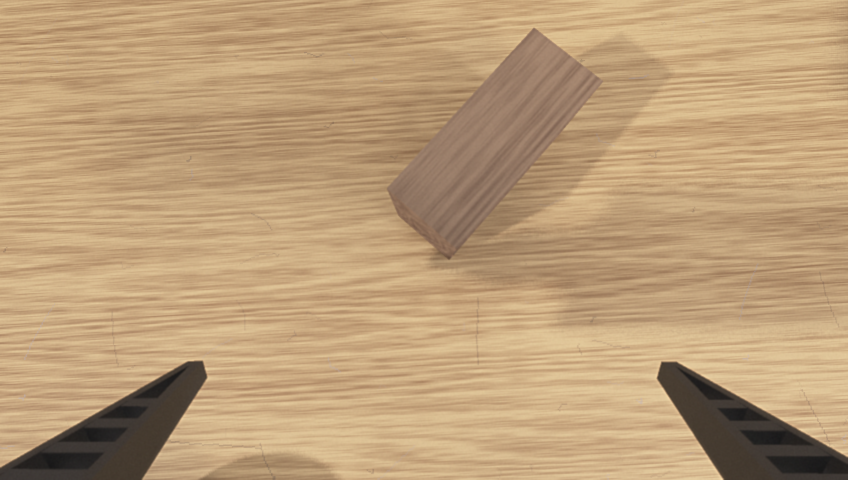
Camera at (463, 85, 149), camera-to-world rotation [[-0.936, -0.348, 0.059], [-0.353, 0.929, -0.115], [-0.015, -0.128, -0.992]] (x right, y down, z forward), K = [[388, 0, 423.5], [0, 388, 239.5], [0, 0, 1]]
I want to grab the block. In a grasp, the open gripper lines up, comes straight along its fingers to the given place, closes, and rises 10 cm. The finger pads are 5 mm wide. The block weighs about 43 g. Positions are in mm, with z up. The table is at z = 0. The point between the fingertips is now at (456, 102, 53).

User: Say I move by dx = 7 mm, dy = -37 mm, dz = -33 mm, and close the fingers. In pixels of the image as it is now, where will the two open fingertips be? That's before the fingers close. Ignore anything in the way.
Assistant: (288, 235) and (611, 234)

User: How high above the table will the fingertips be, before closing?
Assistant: 20 mm

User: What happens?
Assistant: It slips out as the fingers close.
